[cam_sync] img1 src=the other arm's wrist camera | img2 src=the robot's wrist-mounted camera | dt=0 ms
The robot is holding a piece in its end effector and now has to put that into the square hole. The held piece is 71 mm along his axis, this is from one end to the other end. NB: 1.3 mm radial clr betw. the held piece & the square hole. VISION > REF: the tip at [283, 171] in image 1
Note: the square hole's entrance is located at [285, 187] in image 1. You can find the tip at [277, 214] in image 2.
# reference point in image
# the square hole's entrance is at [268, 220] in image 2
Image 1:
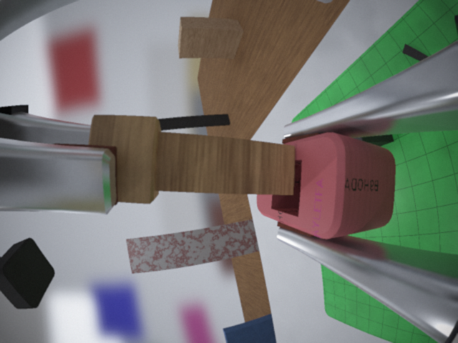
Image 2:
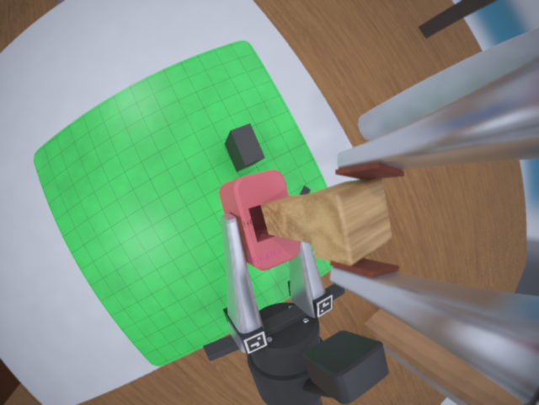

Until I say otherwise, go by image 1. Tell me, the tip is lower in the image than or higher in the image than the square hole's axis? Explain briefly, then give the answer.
Tip at [283, 171], square hole at [285, 187]
Gap along the axis ≈ 0.3 mm
Pushed straight in, it lands at [283, 171]
Its miss has a component of 15.6 px toward the top of the picture
Scale that way ≈ 2.46 px/mm
Offset = 15.6 / 2.46 = 6.3 mm
Answer: higher

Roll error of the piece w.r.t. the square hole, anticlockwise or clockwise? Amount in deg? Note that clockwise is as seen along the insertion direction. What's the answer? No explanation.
anticlockwise, 1°

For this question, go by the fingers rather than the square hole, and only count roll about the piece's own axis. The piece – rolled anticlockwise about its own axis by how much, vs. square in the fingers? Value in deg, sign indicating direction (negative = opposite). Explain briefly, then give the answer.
Across its tip, its midline runs from [282, 191] to [283, 151]
Square in the fingers, that would run from [279, 189] to [287, 151]
So it's rolled about 20° anticlockwise
Answer: 20

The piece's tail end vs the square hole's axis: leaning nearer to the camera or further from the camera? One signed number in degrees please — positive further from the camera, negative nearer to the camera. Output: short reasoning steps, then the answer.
If it were straight, the piece would be seen about 58° from end-on
It's seen about 58° from end-on
Its tail end leans 58 - 58 = 0°
Answer: 0
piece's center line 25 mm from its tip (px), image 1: [224, 167]
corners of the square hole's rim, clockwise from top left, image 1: [273, 162], [301, 159], [298, 217], [271, 208]
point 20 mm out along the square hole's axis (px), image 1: [238, 185]
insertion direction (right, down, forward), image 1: [0.96, 0.06, 0.27]
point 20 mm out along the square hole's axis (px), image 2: [285, 222]
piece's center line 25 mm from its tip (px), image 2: [299, 216]
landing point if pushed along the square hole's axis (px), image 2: [277, 214]

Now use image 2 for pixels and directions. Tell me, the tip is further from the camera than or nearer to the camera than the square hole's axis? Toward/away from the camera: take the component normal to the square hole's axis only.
further
